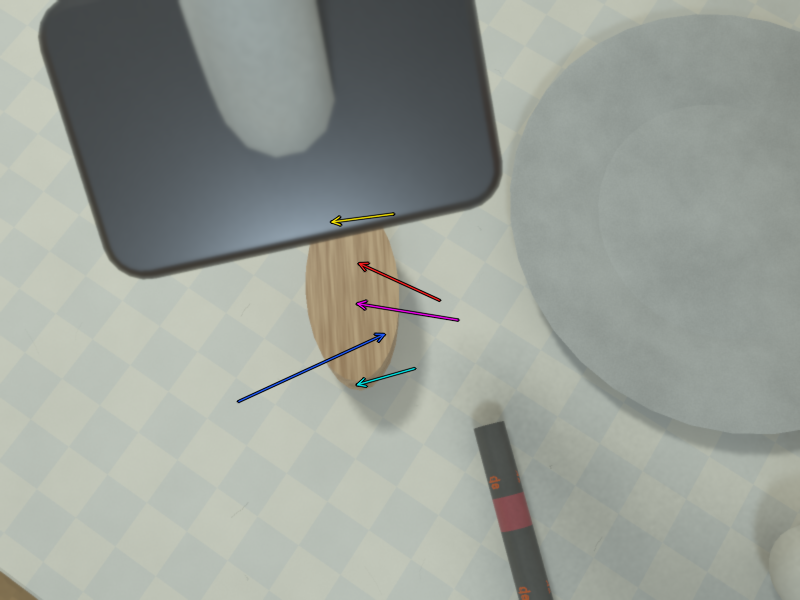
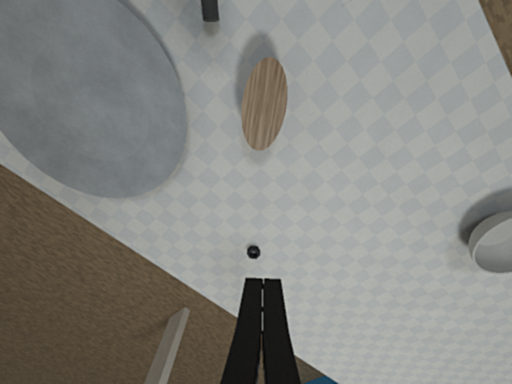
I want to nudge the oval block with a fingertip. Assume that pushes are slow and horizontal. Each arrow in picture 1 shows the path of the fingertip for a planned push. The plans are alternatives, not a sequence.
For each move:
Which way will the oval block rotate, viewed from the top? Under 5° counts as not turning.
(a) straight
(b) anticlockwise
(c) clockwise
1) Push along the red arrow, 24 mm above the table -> b
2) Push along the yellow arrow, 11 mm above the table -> b
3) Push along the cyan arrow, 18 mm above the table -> c
